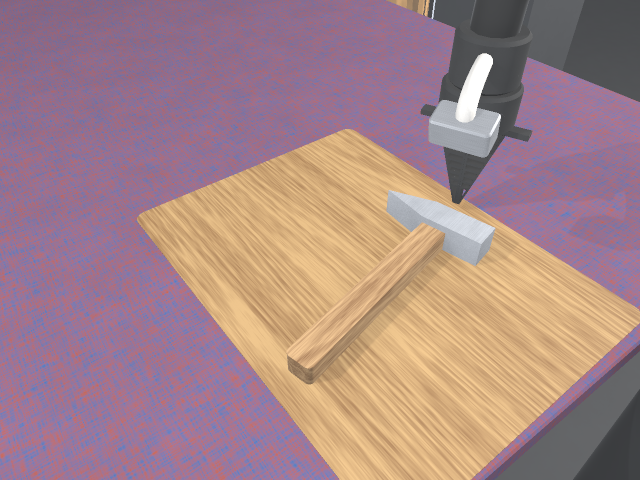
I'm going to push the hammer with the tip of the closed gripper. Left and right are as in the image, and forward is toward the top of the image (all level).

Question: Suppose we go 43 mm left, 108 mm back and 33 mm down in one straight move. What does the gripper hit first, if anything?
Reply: The hammer
